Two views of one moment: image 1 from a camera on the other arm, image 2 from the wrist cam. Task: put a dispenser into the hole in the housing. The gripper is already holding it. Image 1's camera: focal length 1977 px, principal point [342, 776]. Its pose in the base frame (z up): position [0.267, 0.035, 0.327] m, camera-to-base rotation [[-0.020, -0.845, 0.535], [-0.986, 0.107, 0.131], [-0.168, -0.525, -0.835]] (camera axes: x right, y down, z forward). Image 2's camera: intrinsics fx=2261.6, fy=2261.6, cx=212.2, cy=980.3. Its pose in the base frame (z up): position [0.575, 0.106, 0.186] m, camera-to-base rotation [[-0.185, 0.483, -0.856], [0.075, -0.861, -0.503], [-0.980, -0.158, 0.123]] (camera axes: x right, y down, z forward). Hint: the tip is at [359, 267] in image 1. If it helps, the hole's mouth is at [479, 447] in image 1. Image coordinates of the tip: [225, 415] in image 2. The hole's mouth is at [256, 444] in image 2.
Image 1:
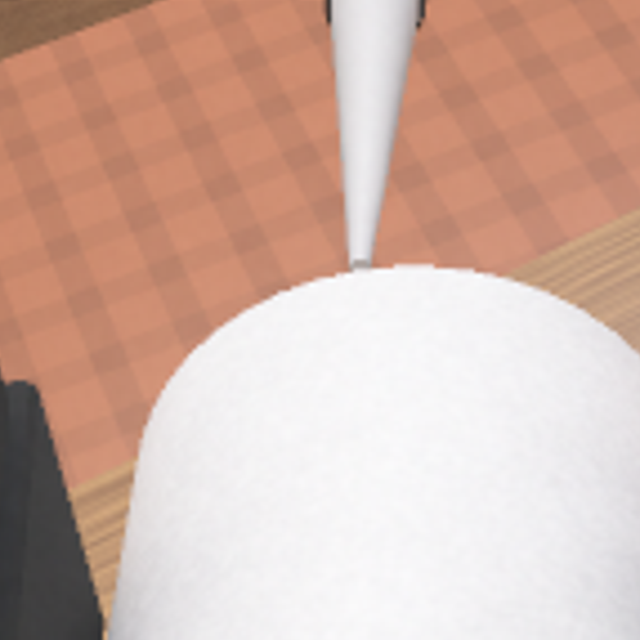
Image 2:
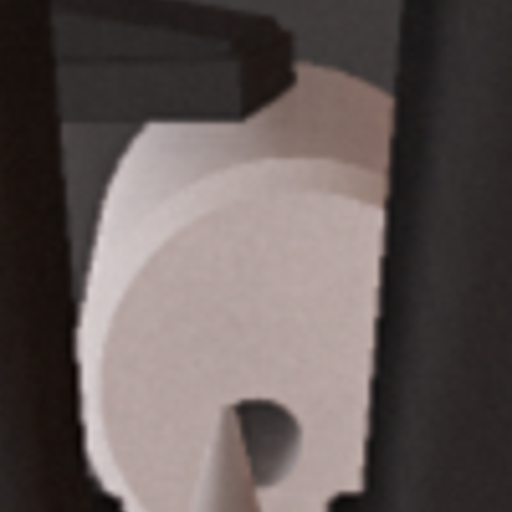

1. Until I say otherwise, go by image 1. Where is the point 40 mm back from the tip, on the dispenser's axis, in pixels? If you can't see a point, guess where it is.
[373, 26]
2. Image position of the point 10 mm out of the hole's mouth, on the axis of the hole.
[478, 366]
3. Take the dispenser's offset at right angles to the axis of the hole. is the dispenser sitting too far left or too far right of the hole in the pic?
too far left
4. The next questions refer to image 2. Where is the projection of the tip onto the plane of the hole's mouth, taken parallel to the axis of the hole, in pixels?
[225, 347]
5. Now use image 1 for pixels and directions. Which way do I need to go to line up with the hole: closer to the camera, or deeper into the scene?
Deeper into the scene.
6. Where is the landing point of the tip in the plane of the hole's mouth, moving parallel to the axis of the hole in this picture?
[350, 421]
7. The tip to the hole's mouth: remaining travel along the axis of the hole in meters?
0.0200 m
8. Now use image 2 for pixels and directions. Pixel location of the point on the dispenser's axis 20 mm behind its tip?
[225, 496]
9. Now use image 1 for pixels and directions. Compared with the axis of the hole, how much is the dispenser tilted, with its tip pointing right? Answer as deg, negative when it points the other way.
0
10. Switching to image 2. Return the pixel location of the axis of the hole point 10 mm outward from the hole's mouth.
[257, 479]
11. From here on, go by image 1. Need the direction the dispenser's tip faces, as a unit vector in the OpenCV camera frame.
[-0.04, 0.74, -0.67]
